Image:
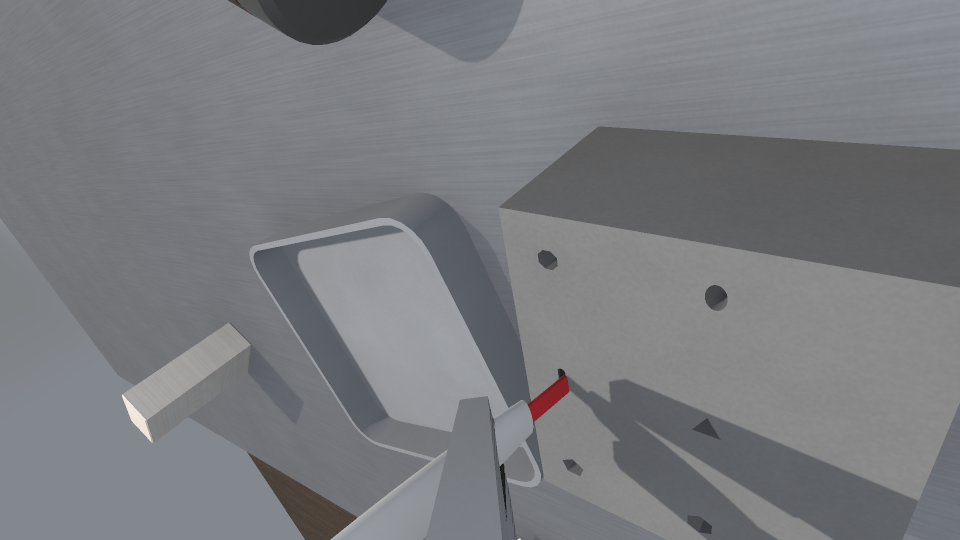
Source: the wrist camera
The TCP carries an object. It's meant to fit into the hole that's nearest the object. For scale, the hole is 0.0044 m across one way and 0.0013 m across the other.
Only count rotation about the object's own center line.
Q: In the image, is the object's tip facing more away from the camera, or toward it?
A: away

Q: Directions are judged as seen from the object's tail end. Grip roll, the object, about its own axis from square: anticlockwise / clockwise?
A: anticlockwise

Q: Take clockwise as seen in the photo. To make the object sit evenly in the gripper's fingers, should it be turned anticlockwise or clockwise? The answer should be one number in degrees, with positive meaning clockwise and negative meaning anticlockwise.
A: +9
